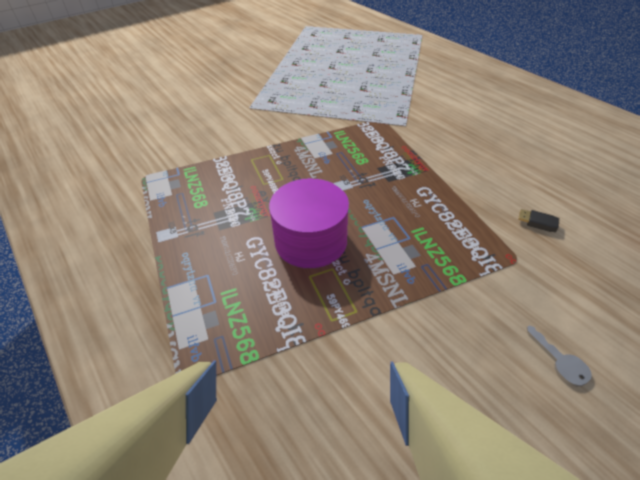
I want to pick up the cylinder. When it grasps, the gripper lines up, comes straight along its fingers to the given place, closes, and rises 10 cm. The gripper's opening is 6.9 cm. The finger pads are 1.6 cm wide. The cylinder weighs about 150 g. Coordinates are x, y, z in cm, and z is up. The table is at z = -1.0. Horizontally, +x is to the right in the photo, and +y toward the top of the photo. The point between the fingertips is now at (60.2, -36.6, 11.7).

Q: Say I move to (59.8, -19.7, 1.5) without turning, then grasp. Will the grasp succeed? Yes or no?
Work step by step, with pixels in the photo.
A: Open fingertips: (268, 242) and (348, 242)
Their height above the table: 2.5 cm
Way in: clear.
The fingers overlap it by 1.9 cm from their tips.
They meet a corner or a slope.
That's too steep for friction to hold.
Answer: No

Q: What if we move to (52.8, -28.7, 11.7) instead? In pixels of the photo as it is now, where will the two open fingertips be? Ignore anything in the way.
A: (102, 239) and (231, 239)

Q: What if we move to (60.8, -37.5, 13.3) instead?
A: (218, 386) and (414, 387)
